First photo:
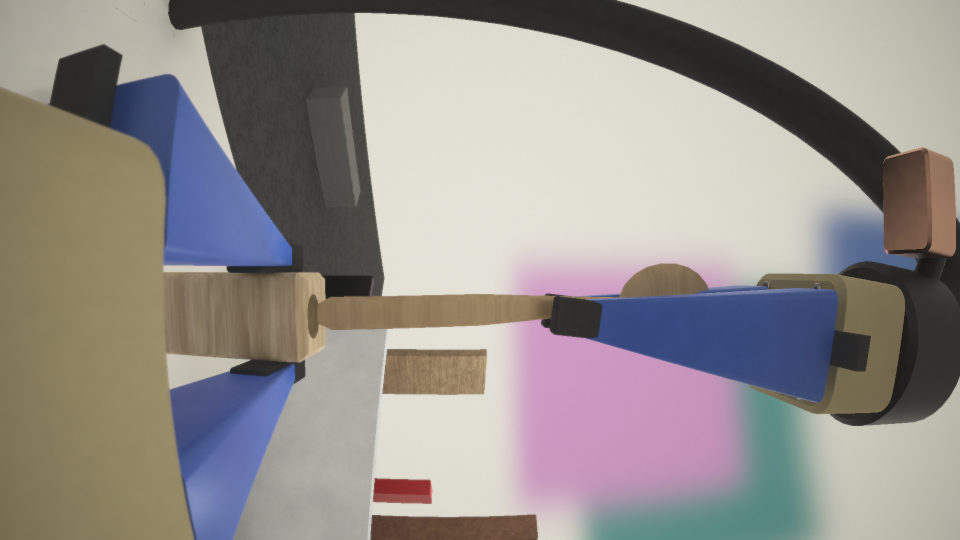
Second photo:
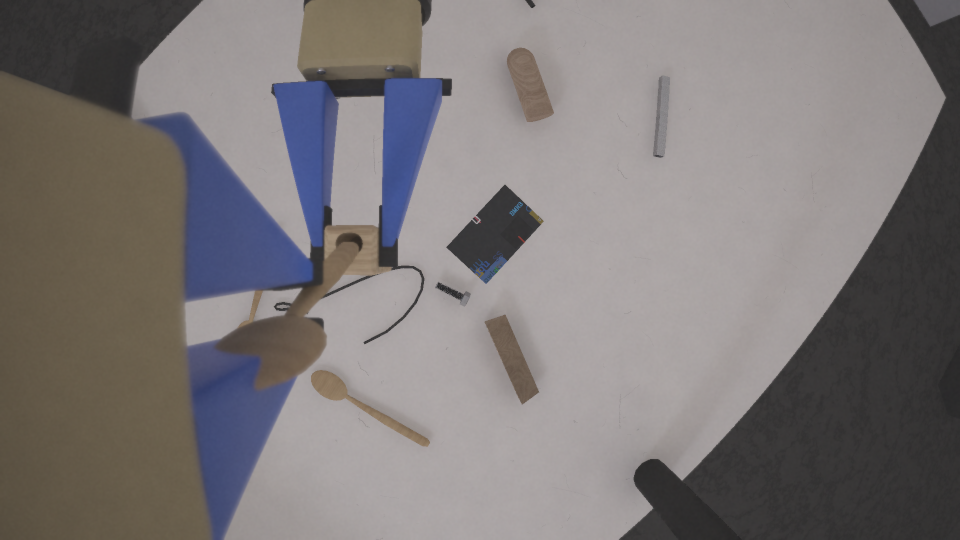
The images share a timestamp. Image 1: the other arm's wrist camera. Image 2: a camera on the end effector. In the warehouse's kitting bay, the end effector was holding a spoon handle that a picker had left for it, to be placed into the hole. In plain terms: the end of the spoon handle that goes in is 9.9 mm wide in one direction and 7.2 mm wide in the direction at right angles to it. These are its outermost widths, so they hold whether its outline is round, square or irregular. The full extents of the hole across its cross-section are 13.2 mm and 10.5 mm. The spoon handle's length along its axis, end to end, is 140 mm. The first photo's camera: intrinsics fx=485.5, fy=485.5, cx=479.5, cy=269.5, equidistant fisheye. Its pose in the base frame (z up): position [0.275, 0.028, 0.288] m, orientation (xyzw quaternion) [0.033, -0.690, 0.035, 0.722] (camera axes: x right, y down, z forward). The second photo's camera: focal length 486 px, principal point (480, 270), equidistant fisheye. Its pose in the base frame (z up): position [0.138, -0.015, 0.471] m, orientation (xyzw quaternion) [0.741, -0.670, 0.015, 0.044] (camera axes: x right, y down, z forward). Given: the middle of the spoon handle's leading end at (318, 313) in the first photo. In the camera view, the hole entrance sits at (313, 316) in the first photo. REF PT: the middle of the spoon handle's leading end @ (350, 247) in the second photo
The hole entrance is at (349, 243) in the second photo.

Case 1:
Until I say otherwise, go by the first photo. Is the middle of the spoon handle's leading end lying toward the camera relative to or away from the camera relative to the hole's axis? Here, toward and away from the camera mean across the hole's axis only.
Away
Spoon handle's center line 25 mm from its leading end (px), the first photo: (400, 312)
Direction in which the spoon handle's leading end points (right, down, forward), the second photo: [-0.09, -0.24, 0.97]
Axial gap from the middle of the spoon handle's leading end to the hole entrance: 0.9 mm
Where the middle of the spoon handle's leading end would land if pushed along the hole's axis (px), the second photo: (350, 248)
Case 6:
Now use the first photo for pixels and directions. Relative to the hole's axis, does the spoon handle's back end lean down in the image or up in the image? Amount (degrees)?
2° up
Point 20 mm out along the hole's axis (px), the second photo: (340, 242)
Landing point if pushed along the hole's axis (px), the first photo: (315, 313)
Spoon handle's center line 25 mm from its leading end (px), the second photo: (340, 259)
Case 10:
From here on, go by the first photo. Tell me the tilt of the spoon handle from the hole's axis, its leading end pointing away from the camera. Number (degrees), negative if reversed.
-12
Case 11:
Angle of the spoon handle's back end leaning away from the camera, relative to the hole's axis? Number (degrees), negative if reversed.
+12
